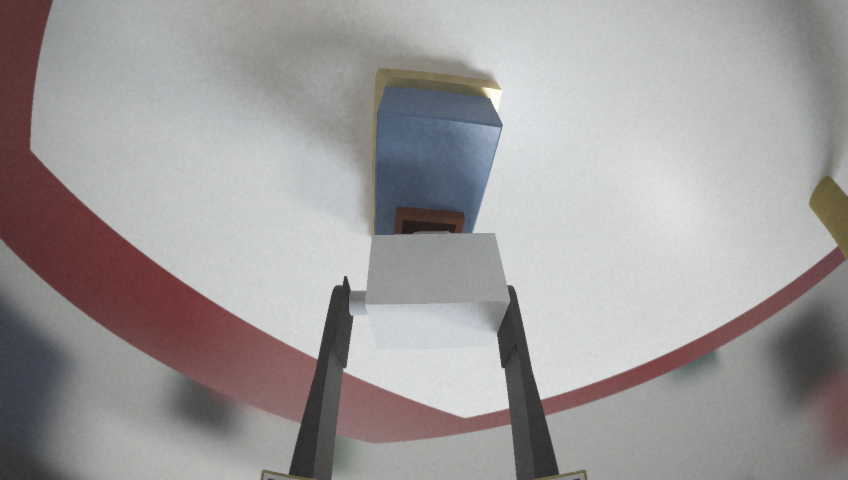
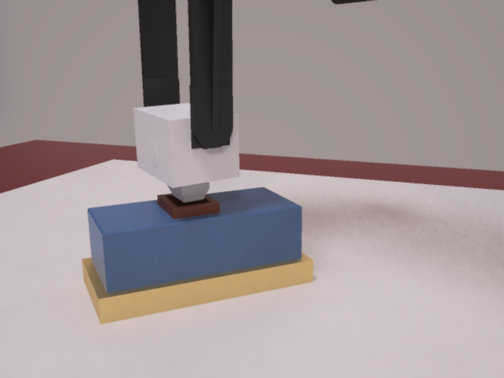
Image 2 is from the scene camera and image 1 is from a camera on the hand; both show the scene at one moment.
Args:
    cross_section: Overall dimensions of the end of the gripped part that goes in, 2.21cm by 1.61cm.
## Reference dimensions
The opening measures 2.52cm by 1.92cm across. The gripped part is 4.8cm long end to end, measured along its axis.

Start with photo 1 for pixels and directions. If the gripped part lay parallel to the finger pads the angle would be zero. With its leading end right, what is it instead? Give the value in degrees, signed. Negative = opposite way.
-2
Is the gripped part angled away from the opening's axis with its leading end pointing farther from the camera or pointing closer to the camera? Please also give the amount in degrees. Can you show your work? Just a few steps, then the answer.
If it were straight, the gripped part would be seen about 45° from end-on
It's seen about 47° from end-on
Its rear end leans 47 - 45 = 2° farther from the camera, so its leading end points closer to the camera
So: closer, 2°
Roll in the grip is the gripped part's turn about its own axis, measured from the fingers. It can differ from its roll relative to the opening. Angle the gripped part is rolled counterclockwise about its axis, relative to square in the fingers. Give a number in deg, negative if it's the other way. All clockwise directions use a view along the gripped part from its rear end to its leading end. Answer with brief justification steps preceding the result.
Across its leading end, its midline runs from (415, 240) to (447, 239)
Square in the fingers, that would run from (415, 240) to (447, 239)
So it's rolled about 0°
So: 0
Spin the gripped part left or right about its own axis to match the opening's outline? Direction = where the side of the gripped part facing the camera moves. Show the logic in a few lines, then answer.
Across its leading end, its midline runs from (415, 240) to (447, 239)
Matched to the opening, that would run from (415, 238) to (447, 240)
So it's rolled about 6° left
So: right
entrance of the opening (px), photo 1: (427, 236)
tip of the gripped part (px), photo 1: (431, 239)
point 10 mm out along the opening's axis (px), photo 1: (427, 251)
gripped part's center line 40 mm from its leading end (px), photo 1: (435, 311)
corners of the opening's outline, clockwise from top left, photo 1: (402, 220), (456, 224), (449, 252), (400, 248)
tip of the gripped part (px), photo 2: (188, 197)
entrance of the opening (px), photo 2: (187, 199)
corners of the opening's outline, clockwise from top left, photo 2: (164, 195), (196, 191), (211, 202), (177, 206)
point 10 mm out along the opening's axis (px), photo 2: (186, 181)
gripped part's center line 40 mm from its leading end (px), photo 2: (184, 125)
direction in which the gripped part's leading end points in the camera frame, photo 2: [0.02, 0.96, 0.28]
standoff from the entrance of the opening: 1.5 mm
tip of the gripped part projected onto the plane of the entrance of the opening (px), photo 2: (188, 199)
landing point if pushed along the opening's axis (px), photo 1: (431, 237)
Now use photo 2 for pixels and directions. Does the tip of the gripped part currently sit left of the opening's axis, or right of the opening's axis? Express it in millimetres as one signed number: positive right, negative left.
0.4
